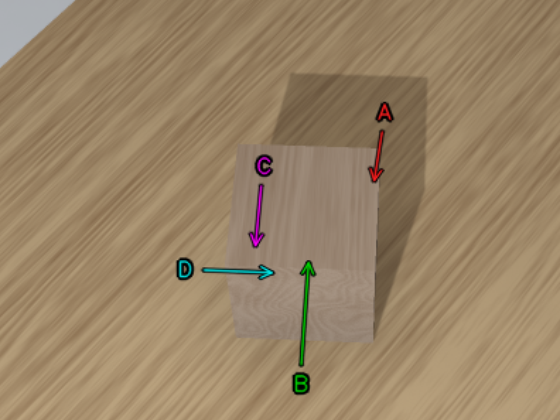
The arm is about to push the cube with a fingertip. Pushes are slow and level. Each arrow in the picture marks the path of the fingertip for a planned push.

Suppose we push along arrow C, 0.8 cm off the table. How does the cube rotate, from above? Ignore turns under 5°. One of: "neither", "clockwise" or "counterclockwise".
counterclockwise
